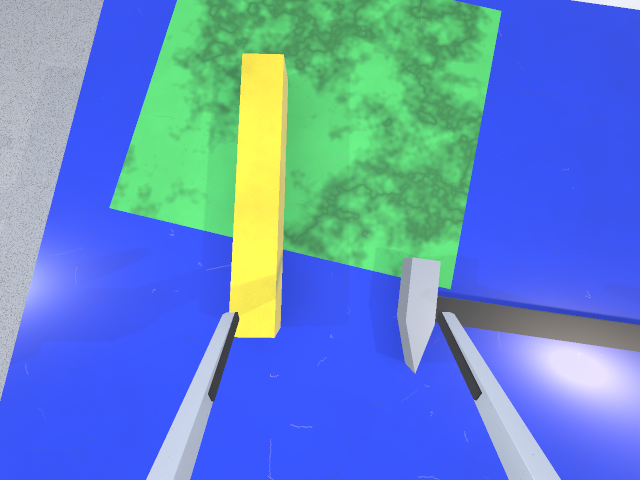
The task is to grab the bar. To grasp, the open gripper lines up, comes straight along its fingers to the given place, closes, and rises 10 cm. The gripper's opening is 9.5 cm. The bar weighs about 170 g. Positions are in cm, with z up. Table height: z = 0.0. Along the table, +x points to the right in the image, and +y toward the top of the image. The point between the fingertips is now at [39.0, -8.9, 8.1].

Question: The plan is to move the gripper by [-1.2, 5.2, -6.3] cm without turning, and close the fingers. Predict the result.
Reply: A finger hits the bar on the way in.
